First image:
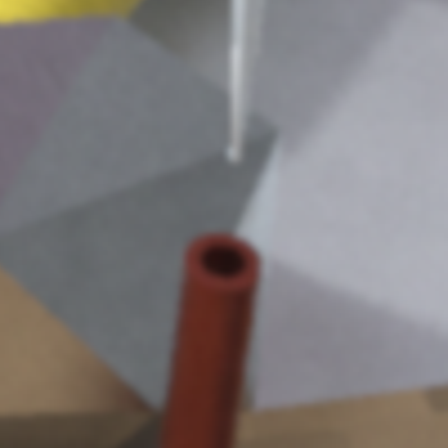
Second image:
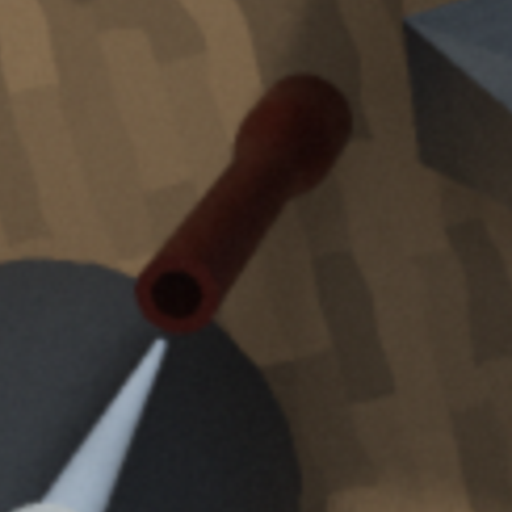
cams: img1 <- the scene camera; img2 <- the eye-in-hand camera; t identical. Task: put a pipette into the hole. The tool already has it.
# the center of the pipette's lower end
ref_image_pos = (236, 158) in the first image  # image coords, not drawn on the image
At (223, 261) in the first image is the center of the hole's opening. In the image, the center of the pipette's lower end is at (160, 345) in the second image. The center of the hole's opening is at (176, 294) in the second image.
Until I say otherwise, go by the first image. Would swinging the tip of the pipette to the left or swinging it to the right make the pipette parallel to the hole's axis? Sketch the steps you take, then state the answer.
Tip at (236, 158)
20 mm back along its center line: (246, 40)
If it were straight, that would be at (252, 48)
The difference has a component of 7.0 px to the left
At about 8.01 px/mm, that's 7.0 / 8.01 = 0.9 mm
Its rear end leans asin(0.9 / 20) = 3° that way, so its tip points to the right
So: Left
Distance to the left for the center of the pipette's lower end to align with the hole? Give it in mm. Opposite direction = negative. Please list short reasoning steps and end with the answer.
Tip at (236, 158), hole at (223, 261)
Gap along the axis ≈ 17.0 mm
Pushed straight in, it lands at (223, 248)
Its miss has a component of 1.9 px to the left
Scale that way ≈ 7.7 px/mm
Offset = 1.9 / 7.7 = 0.2 mm
So: -0.2
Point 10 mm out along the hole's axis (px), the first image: (231, 208)
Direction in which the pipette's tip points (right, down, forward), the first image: [0.05, 0.82, 0.58]
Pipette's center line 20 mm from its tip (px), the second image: (126, 408)
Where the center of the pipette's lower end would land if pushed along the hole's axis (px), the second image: (195, 296)
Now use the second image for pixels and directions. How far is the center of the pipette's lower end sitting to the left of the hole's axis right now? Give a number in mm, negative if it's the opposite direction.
-2.2
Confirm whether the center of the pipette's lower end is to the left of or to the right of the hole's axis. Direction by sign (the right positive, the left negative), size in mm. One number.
2.2
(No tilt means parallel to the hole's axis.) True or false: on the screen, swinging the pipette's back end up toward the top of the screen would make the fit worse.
True
